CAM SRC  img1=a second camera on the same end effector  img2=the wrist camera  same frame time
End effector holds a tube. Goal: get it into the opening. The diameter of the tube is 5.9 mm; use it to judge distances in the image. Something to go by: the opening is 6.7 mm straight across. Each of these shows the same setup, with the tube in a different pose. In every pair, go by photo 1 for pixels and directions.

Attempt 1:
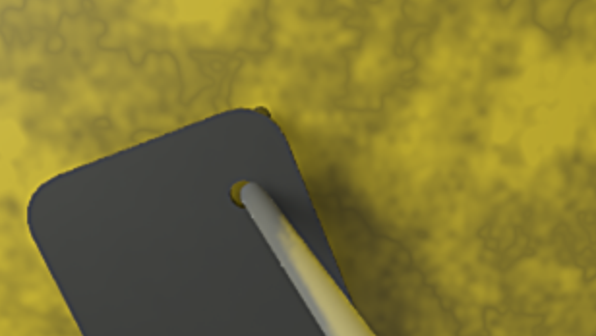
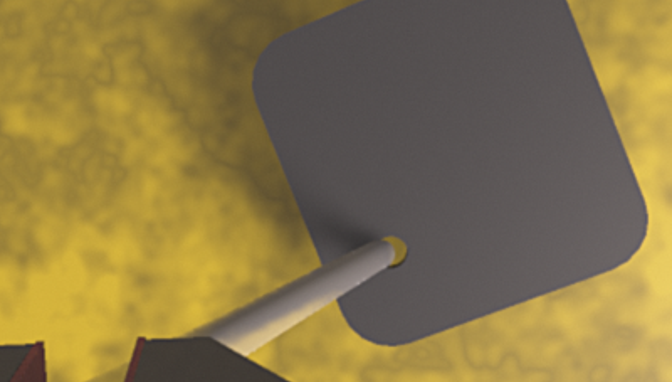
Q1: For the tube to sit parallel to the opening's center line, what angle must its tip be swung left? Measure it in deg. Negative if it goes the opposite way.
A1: -10.6

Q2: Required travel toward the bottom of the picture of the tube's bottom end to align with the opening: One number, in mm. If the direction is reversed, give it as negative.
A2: 0.0

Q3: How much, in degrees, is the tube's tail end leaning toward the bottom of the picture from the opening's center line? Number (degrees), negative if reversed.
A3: 2.8

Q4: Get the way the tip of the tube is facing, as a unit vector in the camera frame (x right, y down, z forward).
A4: [-0.30, -0.35, 0.89]

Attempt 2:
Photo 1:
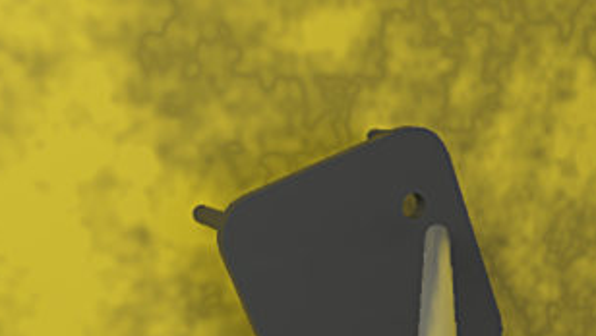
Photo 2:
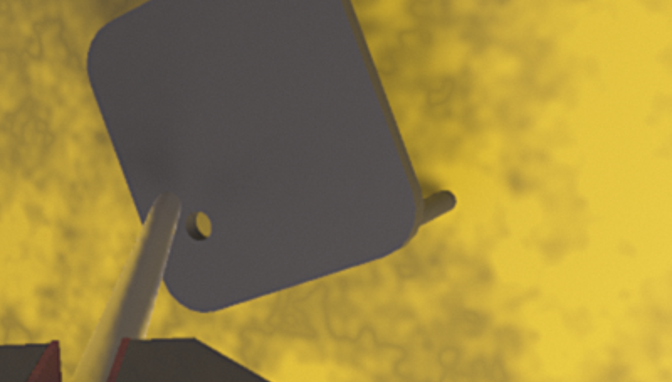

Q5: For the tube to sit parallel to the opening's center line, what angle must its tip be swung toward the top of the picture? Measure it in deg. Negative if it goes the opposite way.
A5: -8.5

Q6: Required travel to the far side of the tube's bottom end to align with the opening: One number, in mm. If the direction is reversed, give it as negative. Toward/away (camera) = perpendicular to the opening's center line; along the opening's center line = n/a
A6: -2.2

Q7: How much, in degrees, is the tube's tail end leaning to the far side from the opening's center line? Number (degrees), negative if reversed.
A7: -27.8

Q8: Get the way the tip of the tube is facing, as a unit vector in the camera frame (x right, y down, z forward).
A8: [0.00, -0.29, 0.96]
